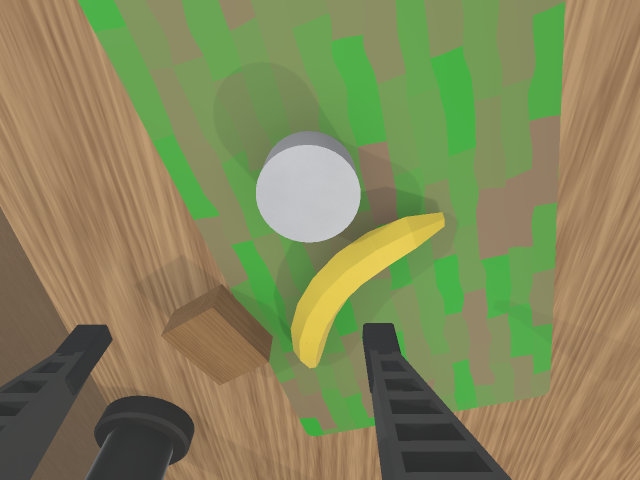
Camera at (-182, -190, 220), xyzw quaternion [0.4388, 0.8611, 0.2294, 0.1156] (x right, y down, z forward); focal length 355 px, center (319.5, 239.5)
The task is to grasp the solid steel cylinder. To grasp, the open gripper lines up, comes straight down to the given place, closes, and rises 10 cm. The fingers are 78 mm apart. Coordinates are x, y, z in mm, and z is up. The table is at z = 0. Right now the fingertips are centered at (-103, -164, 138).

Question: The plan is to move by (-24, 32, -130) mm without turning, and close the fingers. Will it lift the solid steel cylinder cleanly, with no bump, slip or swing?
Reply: No

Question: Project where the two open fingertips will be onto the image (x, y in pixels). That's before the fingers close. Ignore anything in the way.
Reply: (279, 181) and (404, 181)

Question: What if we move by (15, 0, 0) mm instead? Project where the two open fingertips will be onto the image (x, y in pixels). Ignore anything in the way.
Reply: (95, 358) and (333, 357)

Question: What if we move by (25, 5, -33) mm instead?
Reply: (140, 316) and (324, 315)
